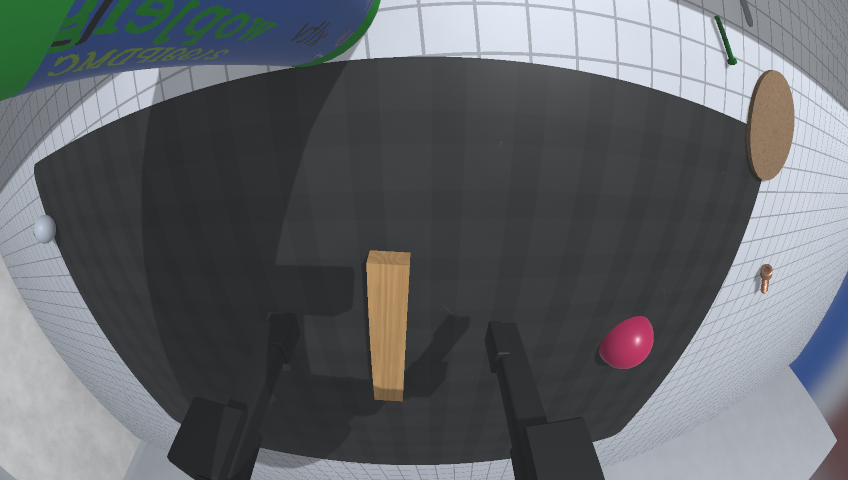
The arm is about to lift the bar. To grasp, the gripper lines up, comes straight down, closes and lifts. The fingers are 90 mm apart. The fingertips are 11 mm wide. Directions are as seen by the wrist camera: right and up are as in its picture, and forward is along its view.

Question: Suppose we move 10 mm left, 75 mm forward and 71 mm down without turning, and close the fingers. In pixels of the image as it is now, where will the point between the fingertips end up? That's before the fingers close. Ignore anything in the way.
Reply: [389, 389]

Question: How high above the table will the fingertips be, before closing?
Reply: 5 mm

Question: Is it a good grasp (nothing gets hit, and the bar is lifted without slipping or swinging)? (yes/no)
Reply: yes

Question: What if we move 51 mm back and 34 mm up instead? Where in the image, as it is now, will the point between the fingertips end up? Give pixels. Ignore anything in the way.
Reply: [369, 266]

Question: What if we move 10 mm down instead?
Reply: [391, 350]

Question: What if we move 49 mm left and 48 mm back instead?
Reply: [241, 358]

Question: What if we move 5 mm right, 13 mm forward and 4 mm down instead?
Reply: [403, 329]
